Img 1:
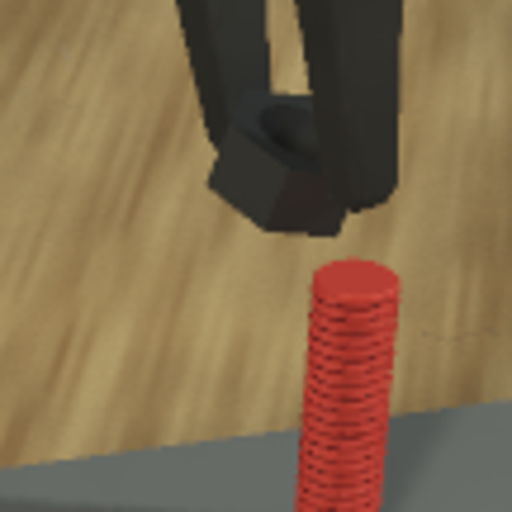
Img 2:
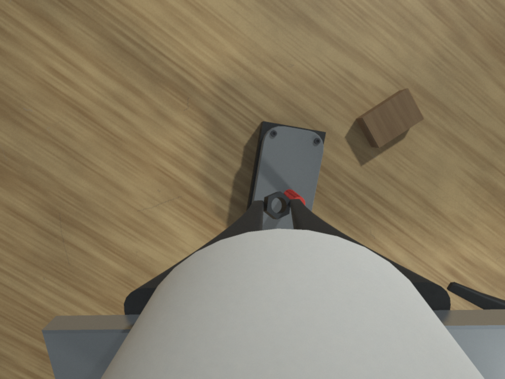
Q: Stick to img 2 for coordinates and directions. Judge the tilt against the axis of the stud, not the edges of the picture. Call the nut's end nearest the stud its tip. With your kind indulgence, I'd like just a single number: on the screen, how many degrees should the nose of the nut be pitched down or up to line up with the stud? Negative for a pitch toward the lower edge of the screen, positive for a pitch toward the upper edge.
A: +11°

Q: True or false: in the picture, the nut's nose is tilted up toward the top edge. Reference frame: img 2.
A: False

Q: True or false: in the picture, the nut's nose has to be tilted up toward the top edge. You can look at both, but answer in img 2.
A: True

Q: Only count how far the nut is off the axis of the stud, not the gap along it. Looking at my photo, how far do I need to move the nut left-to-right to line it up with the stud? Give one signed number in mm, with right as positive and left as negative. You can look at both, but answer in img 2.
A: +13.8 mm

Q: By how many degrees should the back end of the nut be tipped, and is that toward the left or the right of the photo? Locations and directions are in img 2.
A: 13°, toward the left.

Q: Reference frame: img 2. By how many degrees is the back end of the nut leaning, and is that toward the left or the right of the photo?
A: 13°, toward the right.
